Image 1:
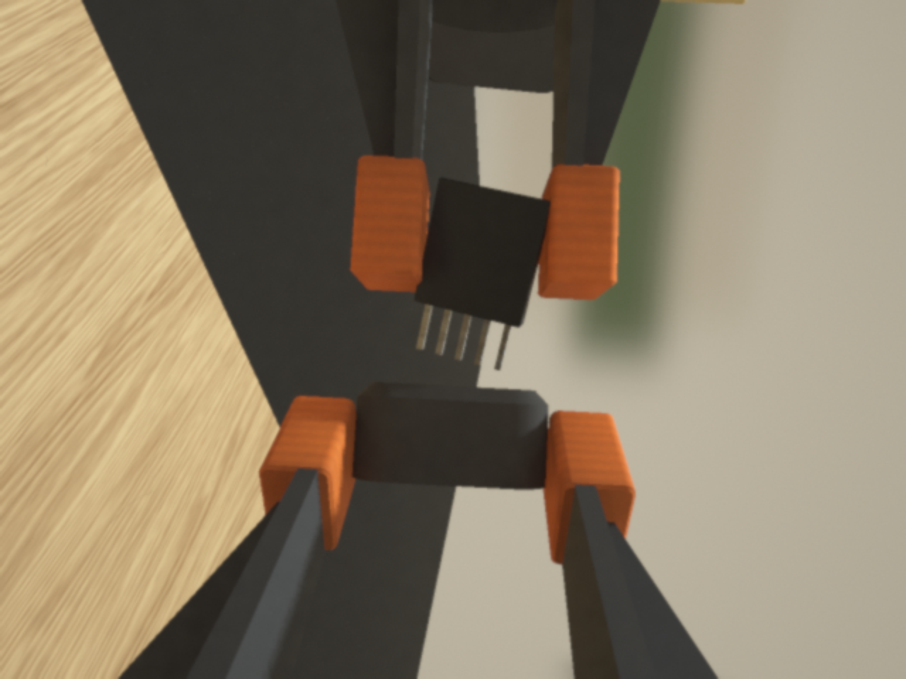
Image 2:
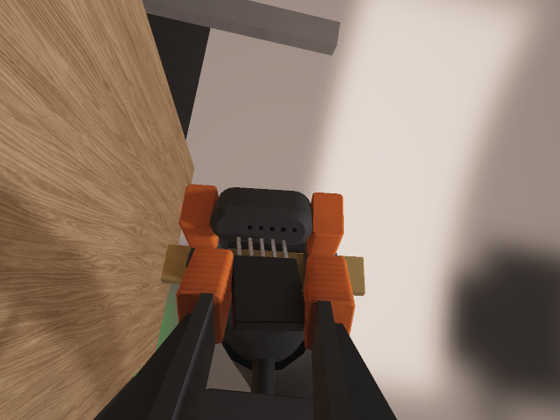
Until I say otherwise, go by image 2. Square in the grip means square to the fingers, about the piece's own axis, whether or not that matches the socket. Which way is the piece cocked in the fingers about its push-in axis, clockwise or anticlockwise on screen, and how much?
clockwise, 11.8°

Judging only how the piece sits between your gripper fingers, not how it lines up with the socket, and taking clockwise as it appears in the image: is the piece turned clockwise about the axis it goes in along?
Yes

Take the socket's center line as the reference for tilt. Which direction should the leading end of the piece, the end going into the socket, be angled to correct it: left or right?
right

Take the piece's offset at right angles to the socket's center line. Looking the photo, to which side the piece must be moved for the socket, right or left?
Right

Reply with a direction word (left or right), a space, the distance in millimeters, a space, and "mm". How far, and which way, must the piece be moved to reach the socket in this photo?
right 2.8 mm

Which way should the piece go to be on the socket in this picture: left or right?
right

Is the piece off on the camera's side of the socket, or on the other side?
the other side

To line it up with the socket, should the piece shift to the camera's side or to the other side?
the camera's side

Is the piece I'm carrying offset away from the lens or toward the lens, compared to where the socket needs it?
It's offset away from the lens.

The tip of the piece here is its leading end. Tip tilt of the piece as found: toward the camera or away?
As found, the tip is tilted 16.2° toward the camera.

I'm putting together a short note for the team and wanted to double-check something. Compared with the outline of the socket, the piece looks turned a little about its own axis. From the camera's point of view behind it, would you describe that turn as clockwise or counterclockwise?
Clockwise

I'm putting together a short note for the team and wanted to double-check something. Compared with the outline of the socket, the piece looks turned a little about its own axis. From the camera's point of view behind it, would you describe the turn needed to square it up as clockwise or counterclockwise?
Counterclockwise

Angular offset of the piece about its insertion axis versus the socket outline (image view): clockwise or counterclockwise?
clockwise
